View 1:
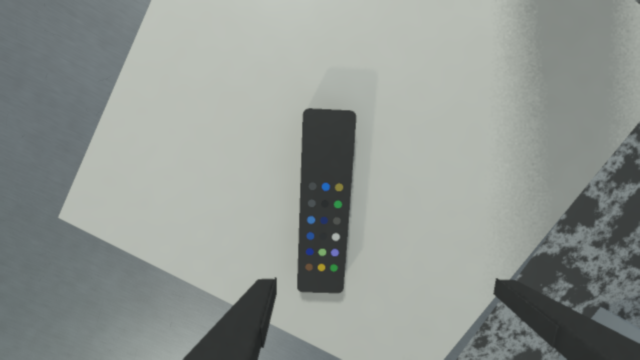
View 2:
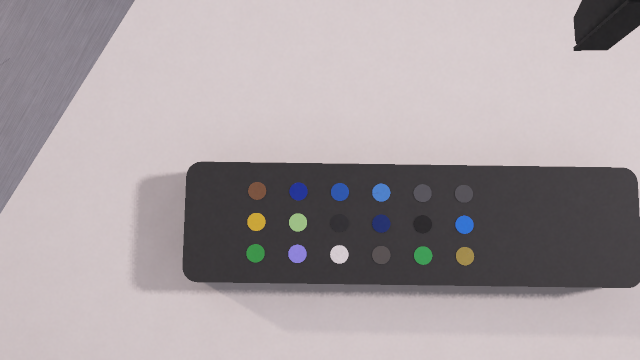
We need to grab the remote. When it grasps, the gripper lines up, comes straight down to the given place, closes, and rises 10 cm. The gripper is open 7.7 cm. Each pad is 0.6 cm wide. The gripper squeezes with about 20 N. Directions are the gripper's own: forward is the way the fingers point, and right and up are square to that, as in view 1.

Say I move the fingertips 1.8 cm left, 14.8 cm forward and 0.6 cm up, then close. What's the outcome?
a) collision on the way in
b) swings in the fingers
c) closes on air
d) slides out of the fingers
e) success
e

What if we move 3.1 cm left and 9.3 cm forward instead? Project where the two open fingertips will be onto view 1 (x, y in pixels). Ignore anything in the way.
(254, 205) and (359, 206)

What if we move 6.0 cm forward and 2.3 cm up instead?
(292, 184) and (424, 185)

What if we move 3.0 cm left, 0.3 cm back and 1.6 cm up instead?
(183, 245) and (419, 247)

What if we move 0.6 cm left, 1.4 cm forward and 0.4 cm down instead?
(268, 273) and (455, 274)

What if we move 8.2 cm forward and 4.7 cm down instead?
(296, 272) and (401, 272)

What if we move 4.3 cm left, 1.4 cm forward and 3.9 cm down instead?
(184, 345) and (360, 345)

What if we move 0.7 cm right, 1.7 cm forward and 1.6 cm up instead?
(300, 224) and (486, 226)
